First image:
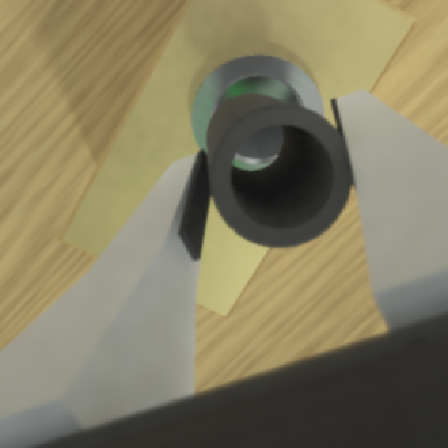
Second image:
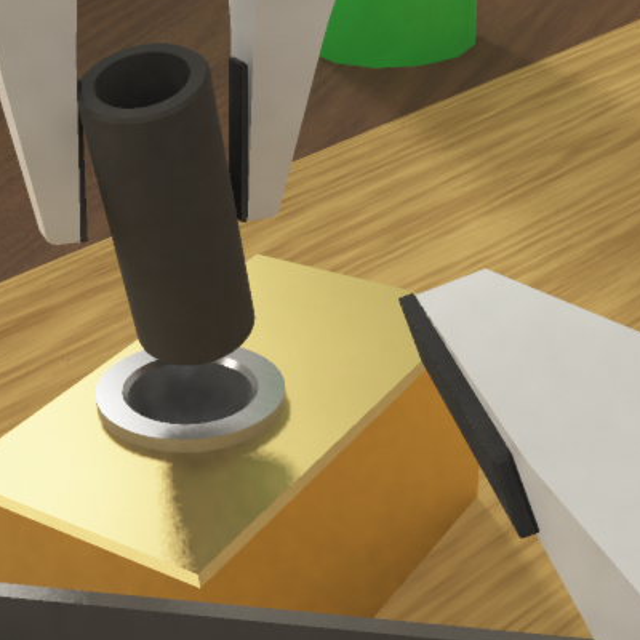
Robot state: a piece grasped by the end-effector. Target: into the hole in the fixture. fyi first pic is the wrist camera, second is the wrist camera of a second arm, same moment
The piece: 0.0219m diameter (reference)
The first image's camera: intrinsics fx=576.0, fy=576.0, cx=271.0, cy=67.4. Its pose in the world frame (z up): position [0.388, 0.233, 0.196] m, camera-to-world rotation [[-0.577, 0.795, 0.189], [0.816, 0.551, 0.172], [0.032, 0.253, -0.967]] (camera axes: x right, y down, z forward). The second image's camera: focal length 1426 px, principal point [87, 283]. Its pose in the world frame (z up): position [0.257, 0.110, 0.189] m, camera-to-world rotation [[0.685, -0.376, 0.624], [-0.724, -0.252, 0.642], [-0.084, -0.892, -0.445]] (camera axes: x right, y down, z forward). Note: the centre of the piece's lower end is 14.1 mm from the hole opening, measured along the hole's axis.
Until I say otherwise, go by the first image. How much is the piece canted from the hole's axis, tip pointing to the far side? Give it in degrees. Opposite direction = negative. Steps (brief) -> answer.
Tip at [251, 137]
50 mm back along its center line: [279, 172]
If it were straight, that would be at [251, 254]
The difference has a component of 75.1 px to the near side
At about 5.71 px/mm, that's 75.1 / 5.71 = 13.2 mm
Its rear end leans asin(13.2 / 50) = 15° that way, so its tip points to the far side
=> +15
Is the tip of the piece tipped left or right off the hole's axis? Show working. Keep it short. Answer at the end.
Tip at [251, 137]
50 mm back along its center line: [279, 172]
If it were straight, that would be at [251, 254]
The difference has a component of 29.0 px right
At about 6.32 px/mm, that's 29.0 / 6.32 = 4.6 mm
Its rear end leans asin(4.6 / 50) = 5° that way, so its tip points left
=> left
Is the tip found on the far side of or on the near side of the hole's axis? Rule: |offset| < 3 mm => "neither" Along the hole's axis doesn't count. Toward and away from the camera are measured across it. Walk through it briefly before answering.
The first image: tip at [251, 137], hole at [258, 119]
The second image: tip at [195, 322], hole at [189, 387]
Let g be the gap along the axis, d the offset away from the first image's camera, and s the offset to the right in the first image
s ≈ -1.8 mm
In the first image it looks 4.3 mm out along the axis: 0.34 g + 0.94 d + 0.02 s = 4.3
In the second image it looks 11.8 mm out along the axis: 0.86 g + 0.51 d + 0.05 s = 11.8
Solving: g = 14.1 mm, d = -0.5 mm
=> neither
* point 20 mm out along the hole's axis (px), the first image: [259, 148]
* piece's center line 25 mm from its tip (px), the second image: [172, 218]
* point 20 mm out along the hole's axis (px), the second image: [184, 293]
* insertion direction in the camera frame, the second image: [0.08, 0.89, 0.45]
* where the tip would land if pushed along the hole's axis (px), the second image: [199, 389]
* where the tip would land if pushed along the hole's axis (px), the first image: [251, 118]
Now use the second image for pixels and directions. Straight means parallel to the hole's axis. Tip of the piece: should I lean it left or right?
Left.
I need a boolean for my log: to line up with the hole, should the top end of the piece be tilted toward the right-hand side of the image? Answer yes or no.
yes
